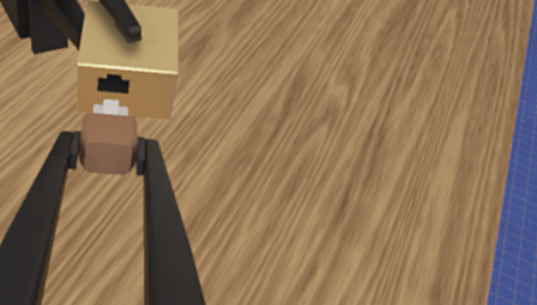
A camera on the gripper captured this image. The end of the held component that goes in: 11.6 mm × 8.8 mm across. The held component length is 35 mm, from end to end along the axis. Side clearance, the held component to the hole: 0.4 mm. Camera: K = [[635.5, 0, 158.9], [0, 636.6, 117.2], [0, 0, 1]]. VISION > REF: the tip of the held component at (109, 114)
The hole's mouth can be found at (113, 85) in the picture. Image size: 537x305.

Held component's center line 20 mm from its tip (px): (108, 137)
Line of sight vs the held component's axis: 22 deg
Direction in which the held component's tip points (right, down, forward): [-0.05, -0.38, 0.92]
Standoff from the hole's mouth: 25.7 mm
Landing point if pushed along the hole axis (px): (114, 66)
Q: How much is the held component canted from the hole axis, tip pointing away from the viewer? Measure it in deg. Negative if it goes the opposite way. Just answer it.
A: 23
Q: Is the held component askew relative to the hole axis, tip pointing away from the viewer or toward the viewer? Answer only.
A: Away
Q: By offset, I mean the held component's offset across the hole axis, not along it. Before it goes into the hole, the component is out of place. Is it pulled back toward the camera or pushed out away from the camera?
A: Pulled back
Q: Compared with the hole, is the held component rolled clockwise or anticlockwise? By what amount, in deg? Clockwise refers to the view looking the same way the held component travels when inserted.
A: Clockwise, 1 deg
